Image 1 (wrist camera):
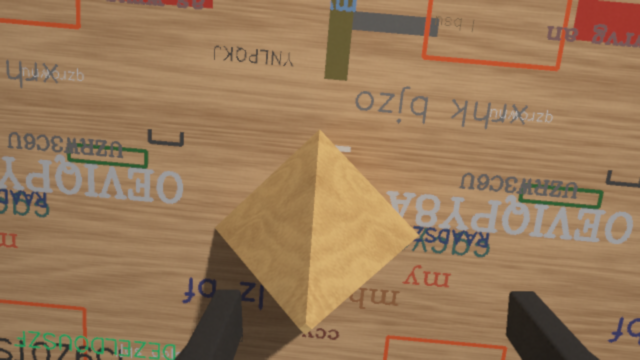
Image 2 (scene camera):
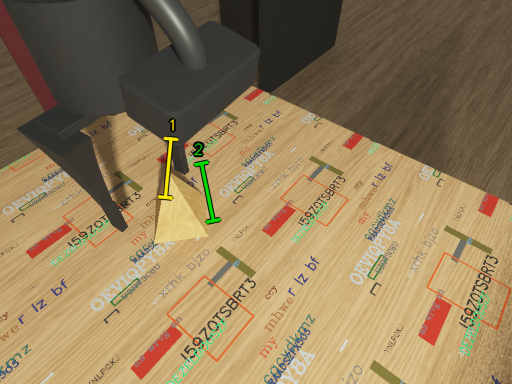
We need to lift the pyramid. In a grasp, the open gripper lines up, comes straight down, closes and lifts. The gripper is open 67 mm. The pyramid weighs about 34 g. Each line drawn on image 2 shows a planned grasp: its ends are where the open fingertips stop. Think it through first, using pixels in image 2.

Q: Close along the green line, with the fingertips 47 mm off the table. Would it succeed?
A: Open fingertips: [201, 163] and [213, 220]
Way in: clear.
Between the pads: nothing. They close 16 mm to the side of it.
Answer: No.
